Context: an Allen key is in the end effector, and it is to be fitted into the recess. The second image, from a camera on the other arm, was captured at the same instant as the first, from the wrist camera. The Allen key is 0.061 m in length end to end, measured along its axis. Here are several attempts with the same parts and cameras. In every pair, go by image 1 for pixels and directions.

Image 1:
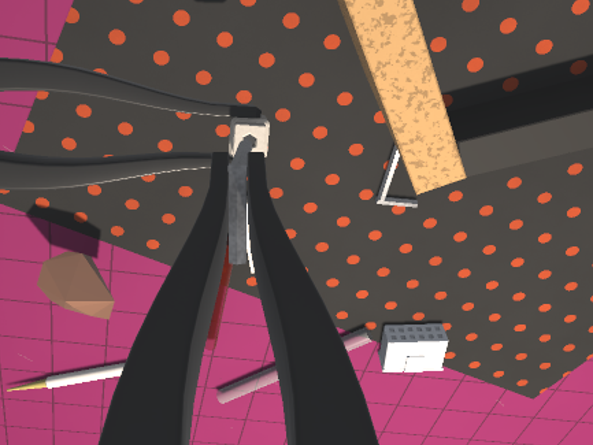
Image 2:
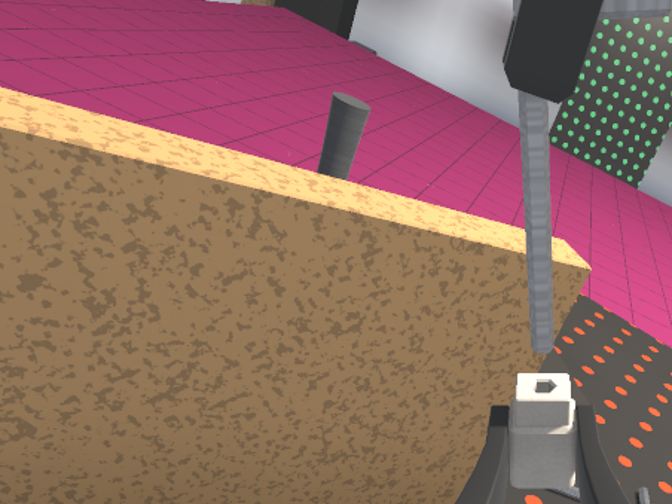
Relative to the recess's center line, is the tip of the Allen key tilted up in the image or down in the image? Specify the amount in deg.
Down, 2°

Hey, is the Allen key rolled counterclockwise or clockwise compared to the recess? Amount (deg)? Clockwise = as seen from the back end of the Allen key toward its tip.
Counterclockwise, 4°
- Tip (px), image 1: [245, 145]
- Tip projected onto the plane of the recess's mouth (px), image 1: [245, 141]

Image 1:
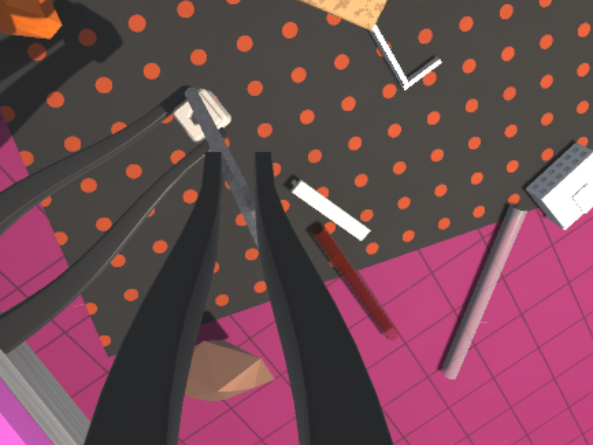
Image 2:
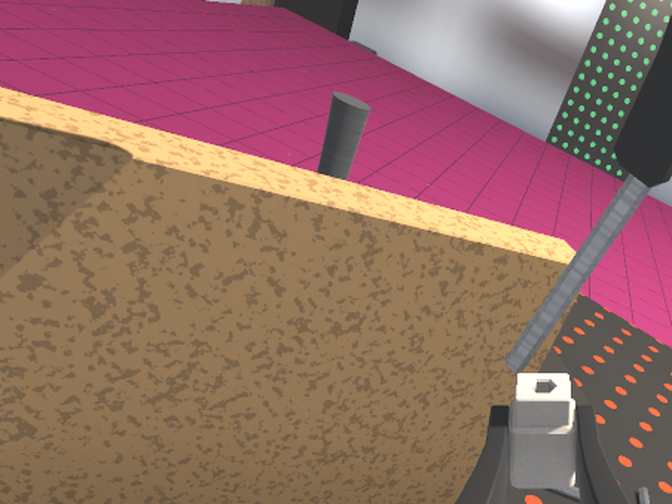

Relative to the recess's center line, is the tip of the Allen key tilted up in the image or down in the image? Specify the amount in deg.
Up, 24°

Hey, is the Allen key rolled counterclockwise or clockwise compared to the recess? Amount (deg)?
Clockwise, 16°
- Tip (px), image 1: [191, 93]
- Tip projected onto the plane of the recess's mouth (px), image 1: [192, 93]

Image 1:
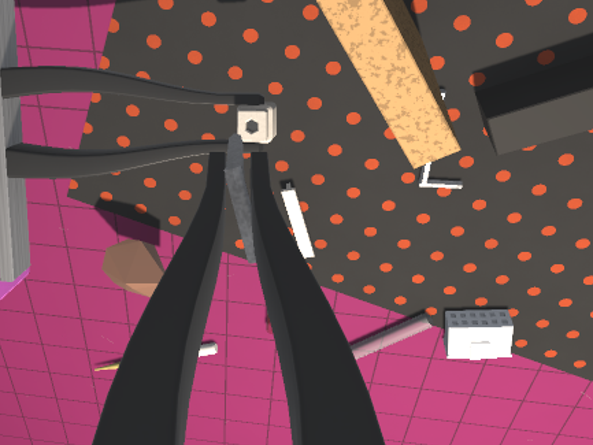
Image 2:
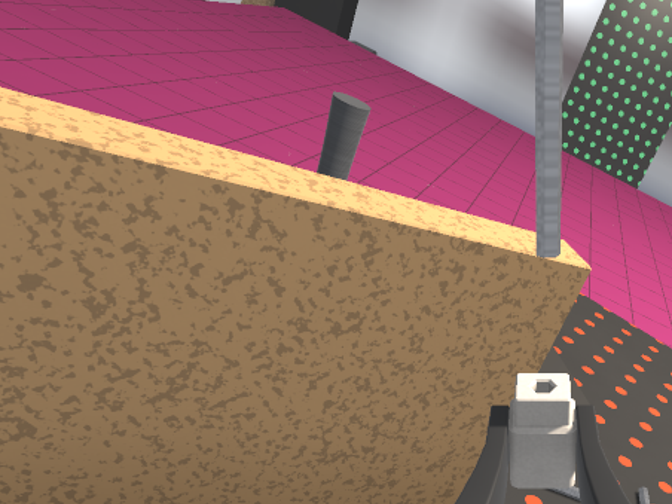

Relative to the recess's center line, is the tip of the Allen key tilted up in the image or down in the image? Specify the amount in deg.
0°

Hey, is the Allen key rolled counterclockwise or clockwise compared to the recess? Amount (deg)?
Counterclockwise, 15°
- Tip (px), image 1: [235, 139]
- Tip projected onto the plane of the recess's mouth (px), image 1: [249, 128]
